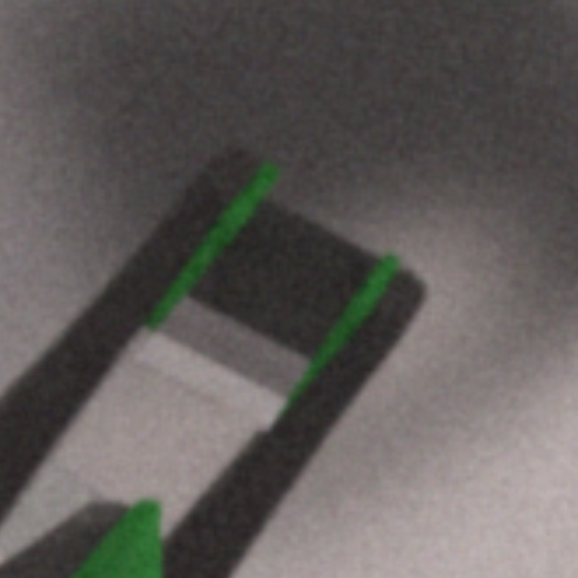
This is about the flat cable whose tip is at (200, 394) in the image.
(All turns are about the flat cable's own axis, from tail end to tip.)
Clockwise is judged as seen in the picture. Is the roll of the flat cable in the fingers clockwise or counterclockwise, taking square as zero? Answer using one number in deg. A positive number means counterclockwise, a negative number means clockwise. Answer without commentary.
13
